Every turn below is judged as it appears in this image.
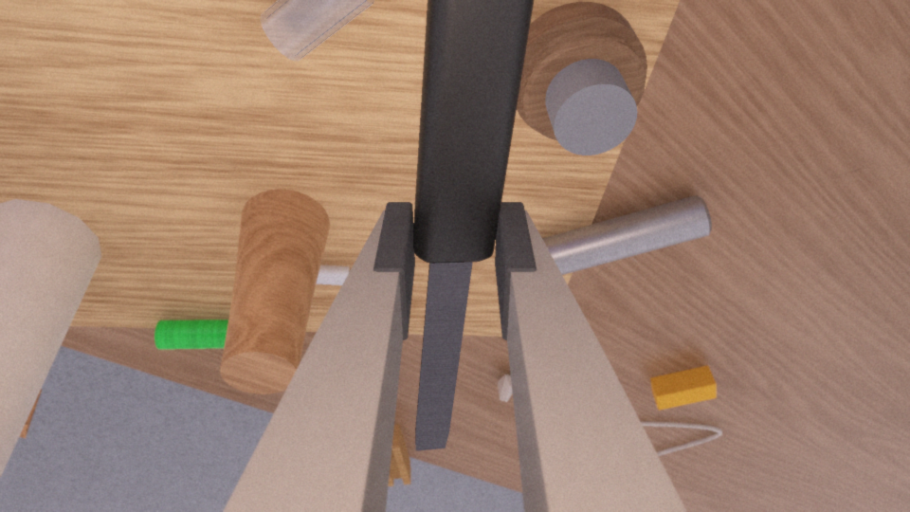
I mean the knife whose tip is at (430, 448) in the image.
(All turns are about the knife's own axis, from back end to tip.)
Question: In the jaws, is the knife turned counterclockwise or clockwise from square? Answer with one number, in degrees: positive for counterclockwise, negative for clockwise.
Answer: 9.8

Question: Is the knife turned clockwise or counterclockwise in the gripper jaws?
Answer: Counterclockwise
